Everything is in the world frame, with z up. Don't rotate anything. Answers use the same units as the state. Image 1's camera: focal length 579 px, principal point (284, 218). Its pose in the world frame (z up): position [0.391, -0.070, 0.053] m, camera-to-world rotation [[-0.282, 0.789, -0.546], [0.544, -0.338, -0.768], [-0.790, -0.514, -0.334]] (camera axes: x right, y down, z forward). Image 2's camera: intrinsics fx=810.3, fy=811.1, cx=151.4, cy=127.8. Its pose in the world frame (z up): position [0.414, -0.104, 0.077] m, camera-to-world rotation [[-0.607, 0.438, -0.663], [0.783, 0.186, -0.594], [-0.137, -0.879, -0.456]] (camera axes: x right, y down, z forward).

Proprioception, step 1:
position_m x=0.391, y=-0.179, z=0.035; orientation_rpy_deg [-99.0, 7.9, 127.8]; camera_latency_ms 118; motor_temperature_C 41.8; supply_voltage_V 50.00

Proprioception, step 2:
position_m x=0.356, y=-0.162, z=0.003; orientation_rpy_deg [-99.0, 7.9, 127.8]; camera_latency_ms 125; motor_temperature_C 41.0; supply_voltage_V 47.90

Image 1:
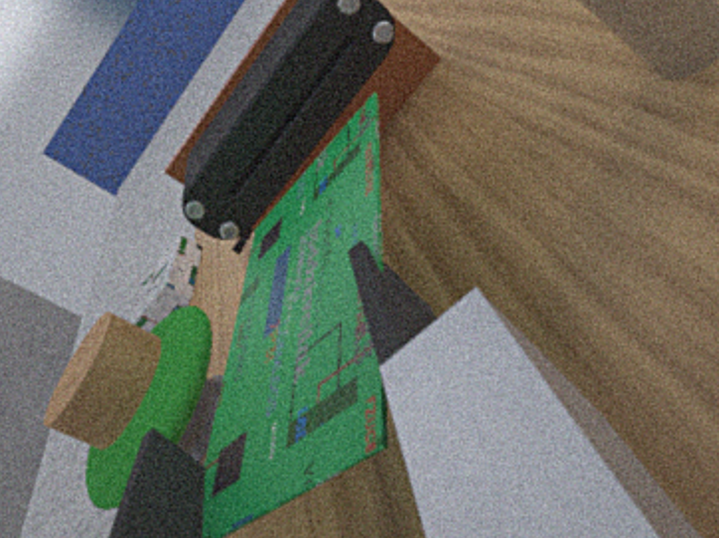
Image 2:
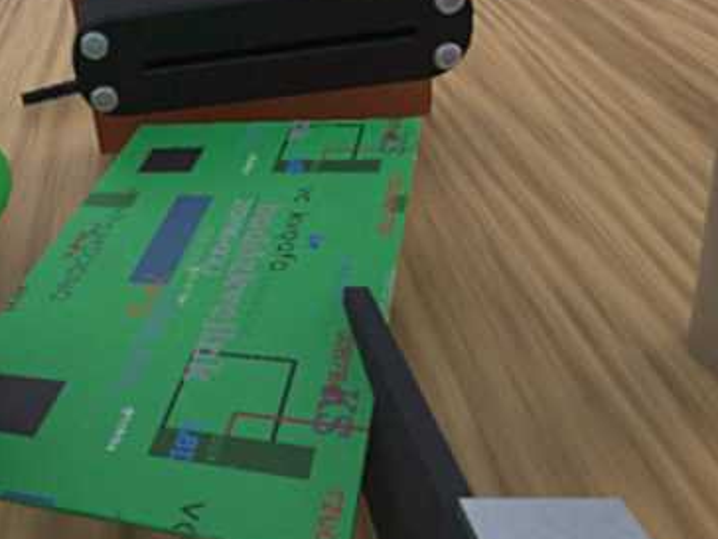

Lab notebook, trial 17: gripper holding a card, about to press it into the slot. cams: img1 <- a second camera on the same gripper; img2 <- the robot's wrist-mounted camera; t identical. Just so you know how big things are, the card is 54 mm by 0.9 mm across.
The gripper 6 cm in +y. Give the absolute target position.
x=0.356, y=-0.102, z=0.003

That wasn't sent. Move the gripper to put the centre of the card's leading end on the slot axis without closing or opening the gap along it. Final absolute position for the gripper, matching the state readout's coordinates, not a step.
x=0.353, y=-0.159, z=0.011
